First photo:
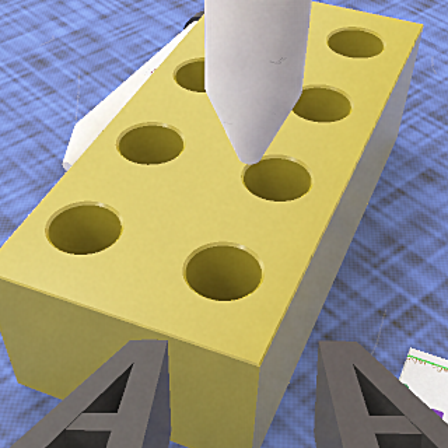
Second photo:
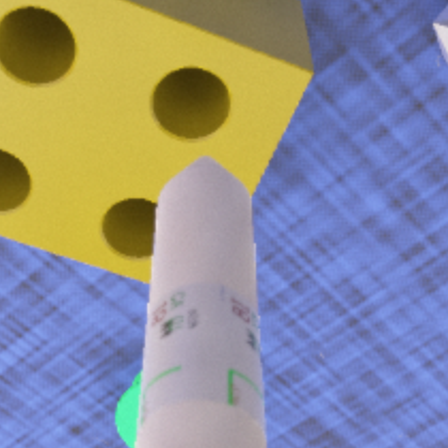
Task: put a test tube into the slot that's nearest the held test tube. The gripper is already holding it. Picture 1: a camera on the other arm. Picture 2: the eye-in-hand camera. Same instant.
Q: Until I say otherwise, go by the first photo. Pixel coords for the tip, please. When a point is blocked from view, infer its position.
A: x=249, y=157

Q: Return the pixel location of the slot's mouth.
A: x=223, y=270

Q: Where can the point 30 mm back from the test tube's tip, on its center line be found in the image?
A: x=256, y=34

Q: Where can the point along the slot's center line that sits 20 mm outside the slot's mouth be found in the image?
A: x=225, y=216

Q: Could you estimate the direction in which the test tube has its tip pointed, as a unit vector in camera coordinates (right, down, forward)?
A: [-0.01, 0.63, 0.78]

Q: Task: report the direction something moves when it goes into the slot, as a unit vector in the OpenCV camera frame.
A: [-0.01, 0.63, 0.77]

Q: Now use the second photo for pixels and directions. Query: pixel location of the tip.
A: x=205, y=165

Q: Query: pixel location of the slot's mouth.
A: x=191, y=105

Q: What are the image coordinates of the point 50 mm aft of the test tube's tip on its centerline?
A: x=203, y=298

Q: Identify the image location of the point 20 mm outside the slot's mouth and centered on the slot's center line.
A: x=189, y=140

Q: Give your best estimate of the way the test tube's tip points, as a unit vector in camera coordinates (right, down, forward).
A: [0.01, -0.60, 0.80]

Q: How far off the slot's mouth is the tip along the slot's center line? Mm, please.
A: 42 mm

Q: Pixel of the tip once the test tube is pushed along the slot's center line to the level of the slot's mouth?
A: x=207, y=87

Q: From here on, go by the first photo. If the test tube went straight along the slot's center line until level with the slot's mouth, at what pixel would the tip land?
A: x=242, y=282

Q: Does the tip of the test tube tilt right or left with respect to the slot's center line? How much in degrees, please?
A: 0°

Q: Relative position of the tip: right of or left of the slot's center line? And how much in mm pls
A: Right, 5 mm

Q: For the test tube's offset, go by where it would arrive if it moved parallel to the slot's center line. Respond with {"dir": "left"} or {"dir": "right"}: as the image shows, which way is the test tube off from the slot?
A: {"dir": "right"}

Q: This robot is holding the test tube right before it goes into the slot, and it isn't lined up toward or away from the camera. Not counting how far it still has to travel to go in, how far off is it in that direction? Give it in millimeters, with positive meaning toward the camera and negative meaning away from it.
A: +4 mm

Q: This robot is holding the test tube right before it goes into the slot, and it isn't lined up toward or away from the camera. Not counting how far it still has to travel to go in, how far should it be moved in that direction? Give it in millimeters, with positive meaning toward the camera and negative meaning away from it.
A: -4 mm
